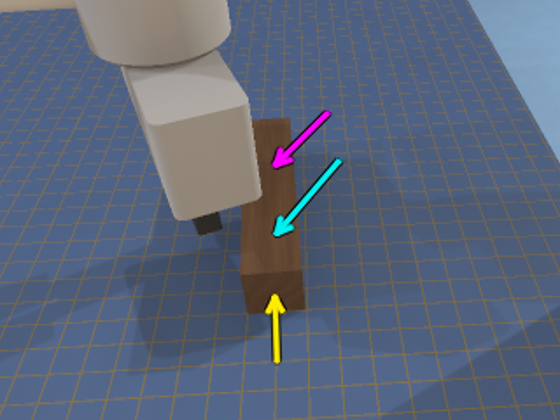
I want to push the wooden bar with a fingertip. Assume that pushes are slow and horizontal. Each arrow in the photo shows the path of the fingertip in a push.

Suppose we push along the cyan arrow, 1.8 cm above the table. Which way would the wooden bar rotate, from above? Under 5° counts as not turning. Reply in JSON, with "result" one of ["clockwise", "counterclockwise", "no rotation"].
{"result": "clockwise"}
